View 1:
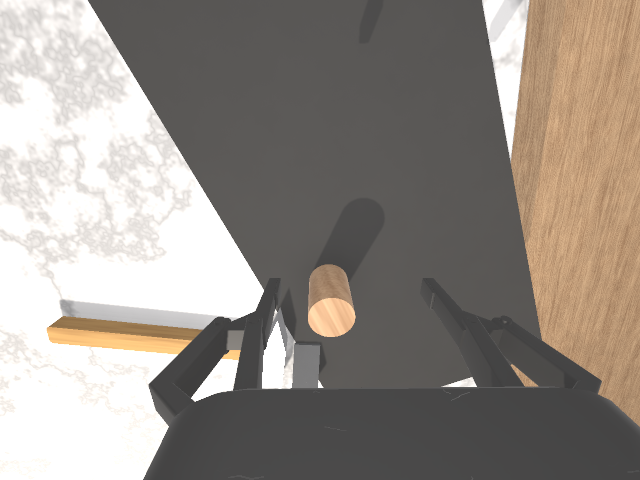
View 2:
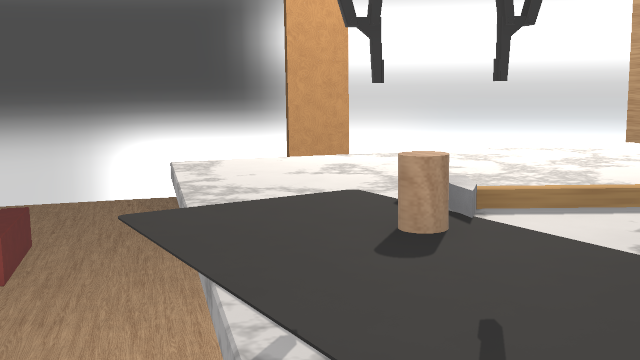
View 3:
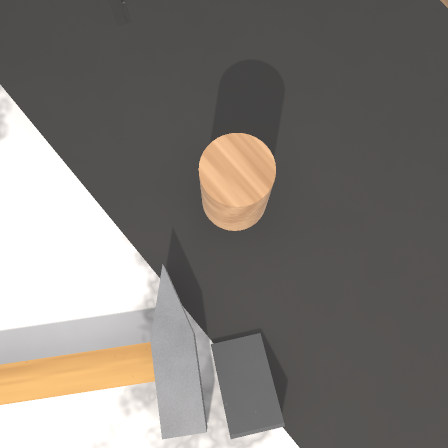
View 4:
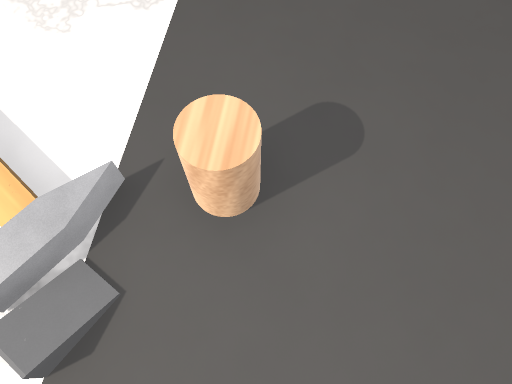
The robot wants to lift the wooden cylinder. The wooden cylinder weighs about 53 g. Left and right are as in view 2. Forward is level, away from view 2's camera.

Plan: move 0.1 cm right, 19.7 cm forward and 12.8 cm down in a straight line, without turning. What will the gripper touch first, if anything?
The hammer
